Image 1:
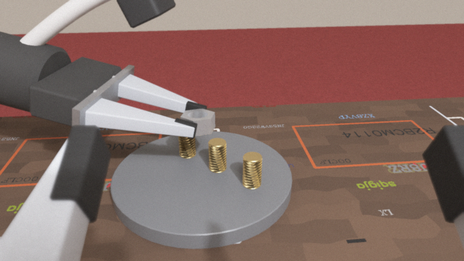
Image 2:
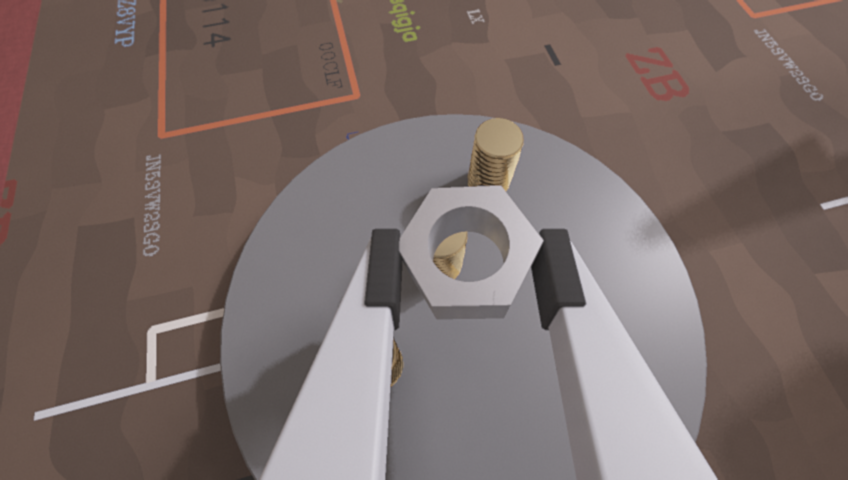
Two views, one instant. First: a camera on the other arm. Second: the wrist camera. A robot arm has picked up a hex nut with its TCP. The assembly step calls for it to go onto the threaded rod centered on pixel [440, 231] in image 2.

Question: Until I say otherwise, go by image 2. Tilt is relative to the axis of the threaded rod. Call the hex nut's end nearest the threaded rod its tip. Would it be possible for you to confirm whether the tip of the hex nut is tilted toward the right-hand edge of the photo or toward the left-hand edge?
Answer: It is tilted toward the right-hand edge.

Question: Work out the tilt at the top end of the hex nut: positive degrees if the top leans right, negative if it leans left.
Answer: -4°

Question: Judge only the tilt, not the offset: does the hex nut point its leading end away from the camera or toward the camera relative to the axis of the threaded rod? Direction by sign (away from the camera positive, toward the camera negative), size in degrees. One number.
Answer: 2

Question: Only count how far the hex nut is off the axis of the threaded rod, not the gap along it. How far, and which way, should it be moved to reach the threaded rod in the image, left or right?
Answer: 8.0 mm left

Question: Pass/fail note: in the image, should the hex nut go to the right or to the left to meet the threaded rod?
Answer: To the left

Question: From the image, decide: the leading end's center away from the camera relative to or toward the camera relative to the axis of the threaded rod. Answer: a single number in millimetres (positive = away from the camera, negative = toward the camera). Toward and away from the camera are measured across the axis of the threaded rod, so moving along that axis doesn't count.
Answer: -13.6

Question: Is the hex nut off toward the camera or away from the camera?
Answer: toward the camera
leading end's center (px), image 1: (198, 129)
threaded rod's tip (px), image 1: (217, 141)
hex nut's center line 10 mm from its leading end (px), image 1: (198, 118)
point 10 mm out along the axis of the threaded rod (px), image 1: (217, 131)
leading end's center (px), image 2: (467, 264)
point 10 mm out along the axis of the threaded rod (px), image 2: (441, 215)
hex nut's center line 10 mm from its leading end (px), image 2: (468, 248)
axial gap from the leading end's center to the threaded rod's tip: 13.8 mm
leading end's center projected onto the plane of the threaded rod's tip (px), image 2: (463, 281)
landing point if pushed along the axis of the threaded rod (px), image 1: (199, 143)

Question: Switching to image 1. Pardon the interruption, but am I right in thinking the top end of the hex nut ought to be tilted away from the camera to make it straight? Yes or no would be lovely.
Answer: No

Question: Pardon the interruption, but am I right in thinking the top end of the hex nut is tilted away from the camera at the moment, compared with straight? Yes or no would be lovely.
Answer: Yes
